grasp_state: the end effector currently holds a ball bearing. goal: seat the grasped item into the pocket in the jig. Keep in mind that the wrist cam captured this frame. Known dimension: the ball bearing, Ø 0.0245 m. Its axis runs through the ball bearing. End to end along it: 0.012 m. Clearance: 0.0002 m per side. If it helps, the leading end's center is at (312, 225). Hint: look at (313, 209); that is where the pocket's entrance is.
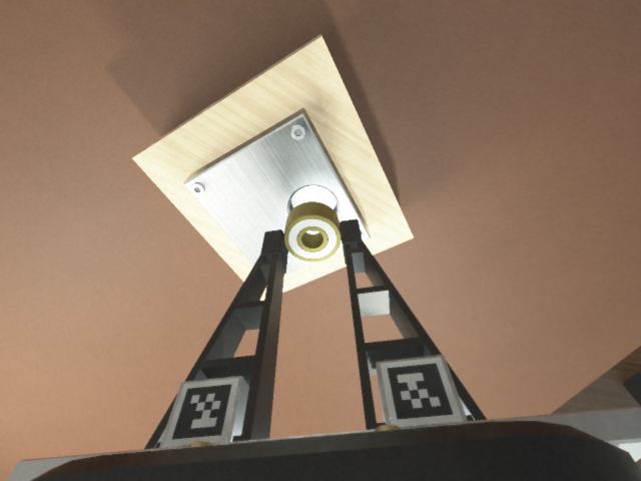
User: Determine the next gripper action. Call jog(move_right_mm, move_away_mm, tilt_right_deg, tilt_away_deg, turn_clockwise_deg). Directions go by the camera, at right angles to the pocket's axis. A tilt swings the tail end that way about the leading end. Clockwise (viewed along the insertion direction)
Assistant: jog(0.2, 3.0, 0, 0, 0)
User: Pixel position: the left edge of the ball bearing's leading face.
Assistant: (285, 224)
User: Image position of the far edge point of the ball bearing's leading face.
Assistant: (312, 247)
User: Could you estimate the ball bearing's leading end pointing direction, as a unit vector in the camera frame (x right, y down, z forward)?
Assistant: [-0.01, -0.56, 0.83]
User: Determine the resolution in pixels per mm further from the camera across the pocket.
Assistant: 1.7
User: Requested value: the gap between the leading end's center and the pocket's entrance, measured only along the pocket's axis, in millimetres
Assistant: 21
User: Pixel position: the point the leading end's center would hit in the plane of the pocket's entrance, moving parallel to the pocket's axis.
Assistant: (313, 203)
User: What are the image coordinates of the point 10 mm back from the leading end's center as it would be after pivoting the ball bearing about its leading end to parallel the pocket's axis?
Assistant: (312, 237)
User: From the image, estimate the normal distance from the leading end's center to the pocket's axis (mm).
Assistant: 3
